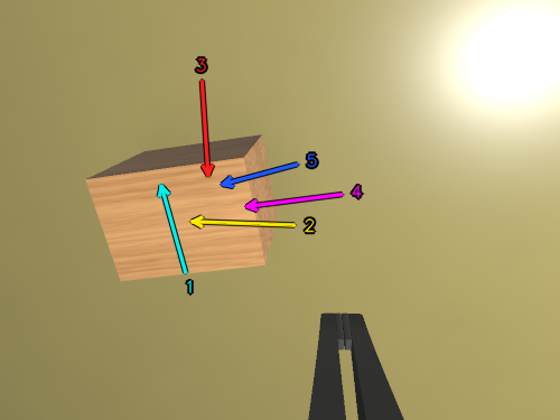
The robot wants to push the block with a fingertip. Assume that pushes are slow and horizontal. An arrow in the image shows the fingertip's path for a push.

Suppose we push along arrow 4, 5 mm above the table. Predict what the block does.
It slides, and turns clockwise by about 15° (seen from above).
